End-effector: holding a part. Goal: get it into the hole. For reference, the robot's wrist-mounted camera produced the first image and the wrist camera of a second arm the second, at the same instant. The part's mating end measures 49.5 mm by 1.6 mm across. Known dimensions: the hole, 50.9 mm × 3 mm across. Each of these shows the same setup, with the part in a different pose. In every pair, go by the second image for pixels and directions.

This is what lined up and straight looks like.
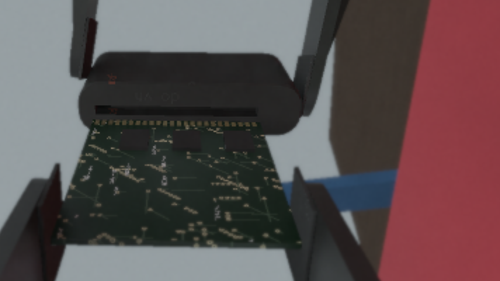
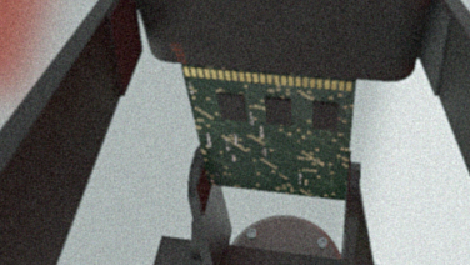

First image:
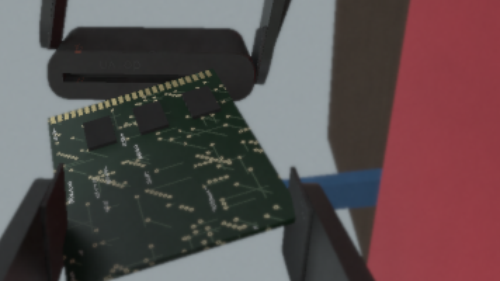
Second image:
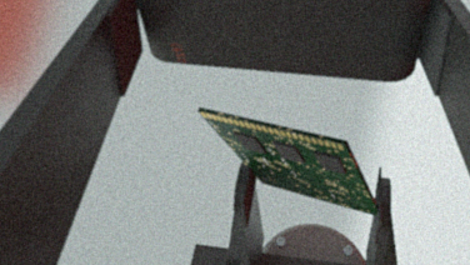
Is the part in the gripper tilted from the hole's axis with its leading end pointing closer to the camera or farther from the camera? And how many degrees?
Closer, 7.4 degrees

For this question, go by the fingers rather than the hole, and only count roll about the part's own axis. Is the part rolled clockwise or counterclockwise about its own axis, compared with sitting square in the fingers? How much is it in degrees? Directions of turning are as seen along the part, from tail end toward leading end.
Counterclockwise, 12.5 degrees
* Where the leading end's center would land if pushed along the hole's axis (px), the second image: (261, 57)

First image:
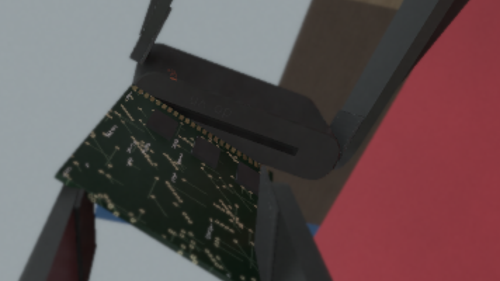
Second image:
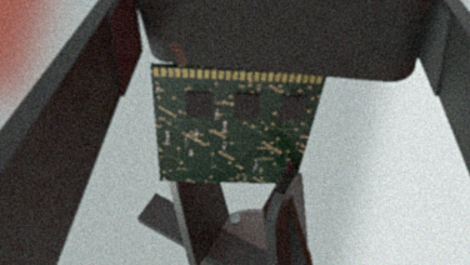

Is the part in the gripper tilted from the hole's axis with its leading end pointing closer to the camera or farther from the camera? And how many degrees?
Closer, 3.2 degrees

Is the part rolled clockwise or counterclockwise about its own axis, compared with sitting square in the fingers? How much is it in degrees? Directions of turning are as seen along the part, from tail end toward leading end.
Clockwise, 30.2 degrees
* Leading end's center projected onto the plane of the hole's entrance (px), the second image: (237, 43)

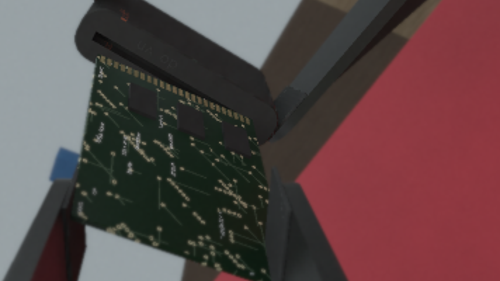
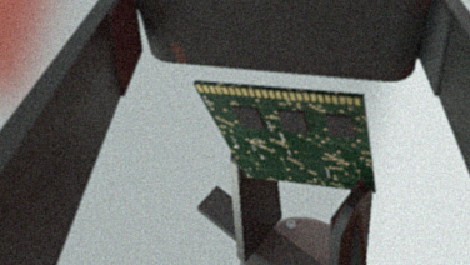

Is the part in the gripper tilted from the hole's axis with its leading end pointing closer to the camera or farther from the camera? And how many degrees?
Closer, 5.9 degrees

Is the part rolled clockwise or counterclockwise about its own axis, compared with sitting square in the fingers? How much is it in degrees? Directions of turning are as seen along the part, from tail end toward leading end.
Clockwise, 25.8 degrees
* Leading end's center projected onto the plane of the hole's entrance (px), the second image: (272, 54)

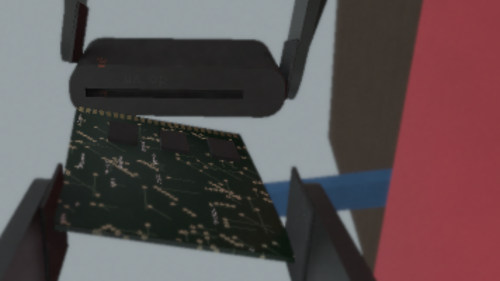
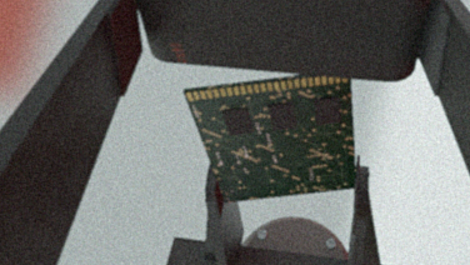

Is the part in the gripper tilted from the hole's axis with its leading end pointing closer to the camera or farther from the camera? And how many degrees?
Farther, 0.9 degrees

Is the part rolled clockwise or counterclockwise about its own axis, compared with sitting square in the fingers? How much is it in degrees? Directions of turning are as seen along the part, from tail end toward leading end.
Clockwise, 11.3 degrees
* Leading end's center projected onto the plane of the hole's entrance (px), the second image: (262, 37)

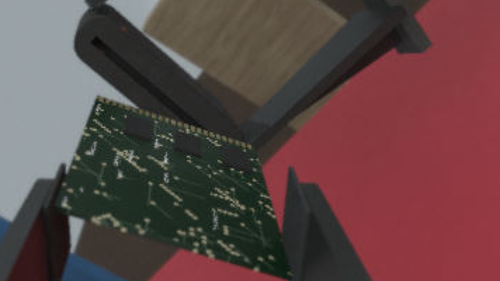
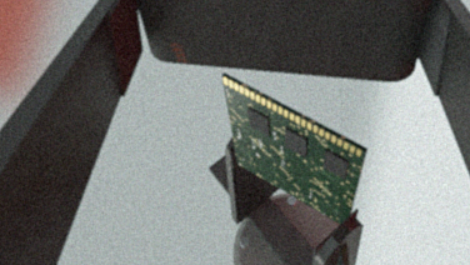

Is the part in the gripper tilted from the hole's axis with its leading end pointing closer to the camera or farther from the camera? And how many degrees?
Closer, 7.6 degrees

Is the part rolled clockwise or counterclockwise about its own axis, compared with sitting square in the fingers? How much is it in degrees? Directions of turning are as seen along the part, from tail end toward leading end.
Clockwise, 18.1 degrees
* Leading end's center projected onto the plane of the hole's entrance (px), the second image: (288, 49)
